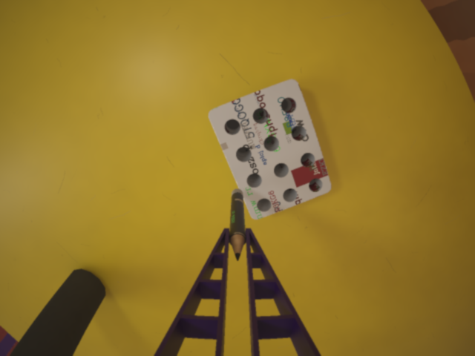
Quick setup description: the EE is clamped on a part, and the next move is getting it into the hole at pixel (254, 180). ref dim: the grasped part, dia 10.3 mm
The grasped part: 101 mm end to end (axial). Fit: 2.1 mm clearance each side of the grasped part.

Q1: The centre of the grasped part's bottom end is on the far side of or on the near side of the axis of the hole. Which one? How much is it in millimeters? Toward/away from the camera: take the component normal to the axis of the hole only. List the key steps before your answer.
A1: Leading end at (237, 193), hole at (254, 180)
Gap along the axis ≈ 18.8 mm
Pushed straight in, it lands at (237, 186)
Its miss has a component of 4.4 px to the far side
Scale that way ≈ 0.99 px/mm
Offset = 4.4 / 0.99 = 4.4 mm
Answer: far side, 4.4 mm
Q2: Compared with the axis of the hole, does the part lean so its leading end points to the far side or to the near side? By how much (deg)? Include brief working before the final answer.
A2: If it were straight, the part would be seen about 21° from end-on
It's seen about 21° from end-on
Its back end leans 21 - 21 = 0°
Answer: 0°
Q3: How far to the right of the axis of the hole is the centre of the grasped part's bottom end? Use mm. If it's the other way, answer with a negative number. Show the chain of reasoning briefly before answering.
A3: Leading end at (237, 193), hole at (254, 180)
Gap along the axis ≈ 18.8 mm
Pushed straight in, it lands at (237, 186)
Its miss has a component of 17.5 px left
Scale that way ≈ 1.04 px/mm
Offset = 17.5 / 1.04 = 16.8 mm
Answer: -16.8
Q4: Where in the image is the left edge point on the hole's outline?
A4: (246, 181)
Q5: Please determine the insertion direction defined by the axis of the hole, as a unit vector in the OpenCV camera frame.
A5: [0.00, -0.30, 0.95]
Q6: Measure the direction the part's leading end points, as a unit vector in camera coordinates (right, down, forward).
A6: [0.00, -0.30, 0.95]
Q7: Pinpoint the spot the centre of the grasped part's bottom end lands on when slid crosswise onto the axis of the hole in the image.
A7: (255, 187)
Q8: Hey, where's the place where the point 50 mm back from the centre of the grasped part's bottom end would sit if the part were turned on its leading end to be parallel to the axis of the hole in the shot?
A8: (237, 218)
